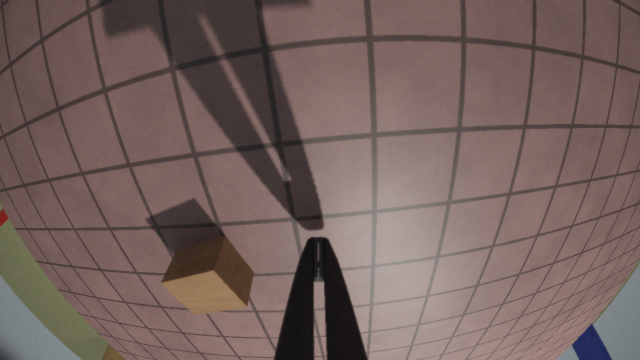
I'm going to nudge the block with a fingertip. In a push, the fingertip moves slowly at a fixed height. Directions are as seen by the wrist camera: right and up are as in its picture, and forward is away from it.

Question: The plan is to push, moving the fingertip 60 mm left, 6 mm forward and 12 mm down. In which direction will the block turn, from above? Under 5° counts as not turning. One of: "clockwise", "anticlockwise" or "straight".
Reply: anticlockwise

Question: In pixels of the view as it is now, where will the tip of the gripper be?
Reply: [226, 253]
